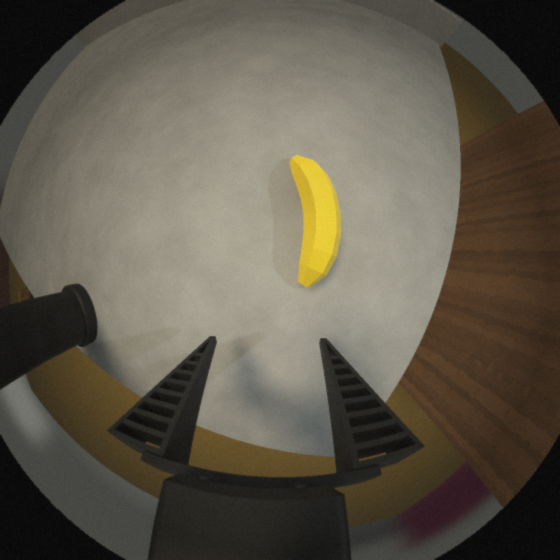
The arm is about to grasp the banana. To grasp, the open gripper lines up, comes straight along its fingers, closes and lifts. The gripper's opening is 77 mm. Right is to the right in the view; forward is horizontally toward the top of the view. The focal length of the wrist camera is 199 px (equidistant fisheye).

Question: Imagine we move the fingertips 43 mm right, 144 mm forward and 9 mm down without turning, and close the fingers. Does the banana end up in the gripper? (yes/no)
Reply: no

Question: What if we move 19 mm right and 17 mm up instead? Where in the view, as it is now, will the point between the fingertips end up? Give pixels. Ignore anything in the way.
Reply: (295, 351)

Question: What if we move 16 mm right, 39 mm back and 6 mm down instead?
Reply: (287, 380)

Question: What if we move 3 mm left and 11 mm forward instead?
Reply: (262, 327)
